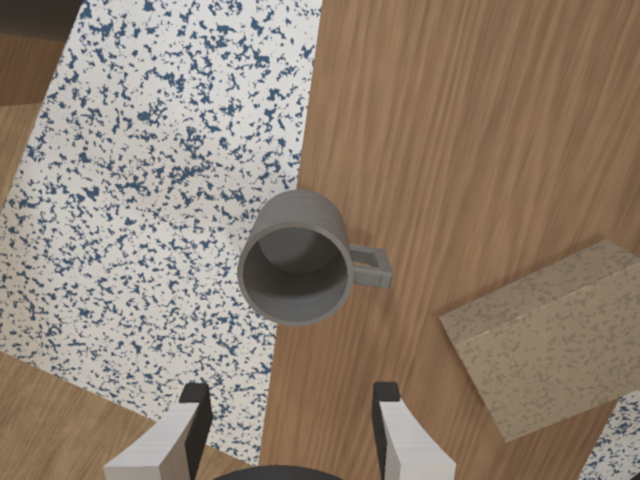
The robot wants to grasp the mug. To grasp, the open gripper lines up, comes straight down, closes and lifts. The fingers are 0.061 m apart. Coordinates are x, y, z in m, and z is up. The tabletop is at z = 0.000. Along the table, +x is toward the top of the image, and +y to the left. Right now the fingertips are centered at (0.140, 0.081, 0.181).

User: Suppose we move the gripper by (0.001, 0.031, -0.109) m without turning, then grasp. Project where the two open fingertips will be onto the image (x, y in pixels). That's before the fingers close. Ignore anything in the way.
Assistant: (202, 272) and (300, 272)

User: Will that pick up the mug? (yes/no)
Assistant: yes

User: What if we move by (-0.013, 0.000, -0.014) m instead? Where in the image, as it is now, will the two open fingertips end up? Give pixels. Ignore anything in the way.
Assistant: (222, 402) and (366, 401)

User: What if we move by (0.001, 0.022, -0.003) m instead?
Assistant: (154, 393) and (313, 392)
